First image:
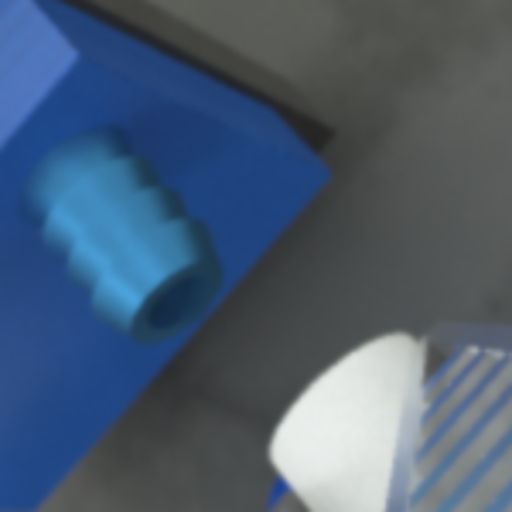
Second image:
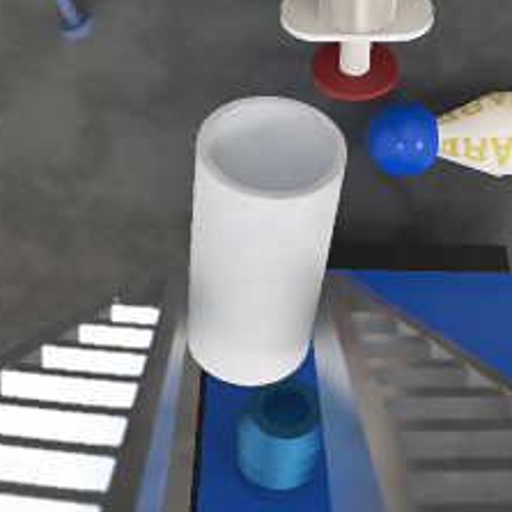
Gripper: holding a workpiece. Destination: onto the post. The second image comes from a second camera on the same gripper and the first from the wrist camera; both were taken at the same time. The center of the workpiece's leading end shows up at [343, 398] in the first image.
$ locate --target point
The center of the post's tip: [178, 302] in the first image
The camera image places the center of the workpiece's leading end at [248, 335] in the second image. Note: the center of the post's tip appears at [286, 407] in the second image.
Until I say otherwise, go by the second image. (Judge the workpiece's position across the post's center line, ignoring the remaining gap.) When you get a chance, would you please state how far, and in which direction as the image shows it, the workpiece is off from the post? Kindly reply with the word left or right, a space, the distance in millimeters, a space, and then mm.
left 8 mm
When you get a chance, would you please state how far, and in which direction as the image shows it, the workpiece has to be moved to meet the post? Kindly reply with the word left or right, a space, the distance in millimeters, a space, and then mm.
right 8 mm
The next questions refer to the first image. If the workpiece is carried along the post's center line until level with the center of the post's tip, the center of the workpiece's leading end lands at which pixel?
[219, 252]
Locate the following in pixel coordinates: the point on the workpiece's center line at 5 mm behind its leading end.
[371, 432]
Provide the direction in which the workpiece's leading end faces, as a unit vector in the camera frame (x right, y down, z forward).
[-0.61, -0.60, 0.52]
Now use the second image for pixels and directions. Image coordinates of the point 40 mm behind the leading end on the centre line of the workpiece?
[269, 165]
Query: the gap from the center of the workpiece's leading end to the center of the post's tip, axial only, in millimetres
24 mm
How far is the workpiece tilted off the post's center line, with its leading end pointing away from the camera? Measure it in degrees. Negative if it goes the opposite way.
-2
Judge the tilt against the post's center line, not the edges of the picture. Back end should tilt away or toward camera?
toward
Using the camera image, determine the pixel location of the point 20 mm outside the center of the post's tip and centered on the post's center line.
[295, 349]
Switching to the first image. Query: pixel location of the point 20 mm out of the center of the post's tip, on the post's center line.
[275, 424]
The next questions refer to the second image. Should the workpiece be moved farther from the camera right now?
Yes
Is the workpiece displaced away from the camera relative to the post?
No
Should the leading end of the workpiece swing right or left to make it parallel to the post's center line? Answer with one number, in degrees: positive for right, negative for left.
1
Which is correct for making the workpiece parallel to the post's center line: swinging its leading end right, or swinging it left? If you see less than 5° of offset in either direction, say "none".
none
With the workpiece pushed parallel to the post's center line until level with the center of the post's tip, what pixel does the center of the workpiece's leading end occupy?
[241, 407]
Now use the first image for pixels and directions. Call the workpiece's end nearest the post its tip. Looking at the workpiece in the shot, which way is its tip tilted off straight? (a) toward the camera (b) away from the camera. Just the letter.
a
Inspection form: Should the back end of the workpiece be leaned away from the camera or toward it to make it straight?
The back end should be leaned 2° toward the camera.
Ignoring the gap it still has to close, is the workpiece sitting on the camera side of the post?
Yes
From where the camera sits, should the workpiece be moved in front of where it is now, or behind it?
behind
